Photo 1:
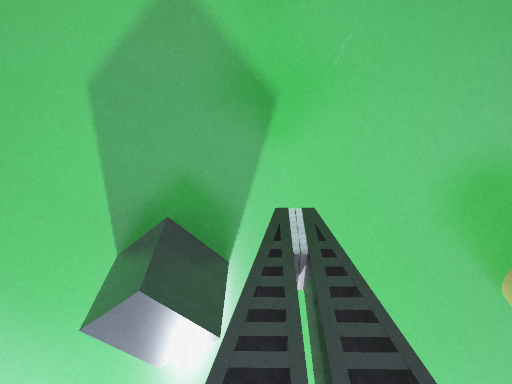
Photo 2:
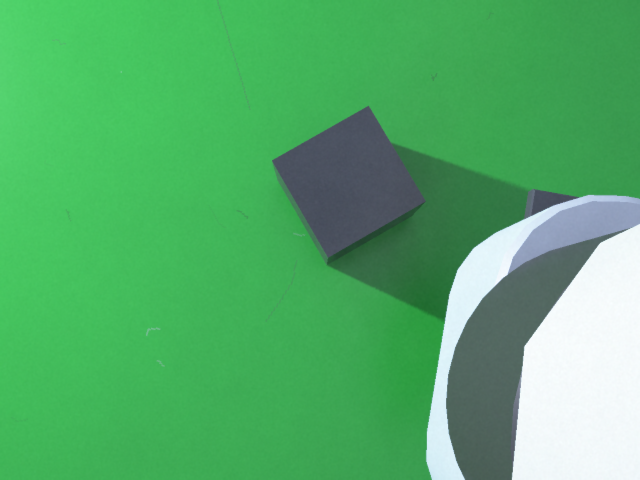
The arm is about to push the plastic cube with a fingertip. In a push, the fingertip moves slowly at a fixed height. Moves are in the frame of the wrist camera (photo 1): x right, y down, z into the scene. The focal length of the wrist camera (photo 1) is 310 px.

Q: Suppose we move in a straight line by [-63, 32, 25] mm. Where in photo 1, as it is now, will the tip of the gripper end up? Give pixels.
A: [137, 295]

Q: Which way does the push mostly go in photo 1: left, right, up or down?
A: left

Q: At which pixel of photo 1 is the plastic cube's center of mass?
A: [162, 292]

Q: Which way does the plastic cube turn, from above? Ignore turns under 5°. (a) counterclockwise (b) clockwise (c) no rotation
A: a

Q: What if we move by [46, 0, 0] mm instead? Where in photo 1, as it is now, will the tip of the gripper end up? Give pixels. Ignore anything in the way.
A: [427, 226]
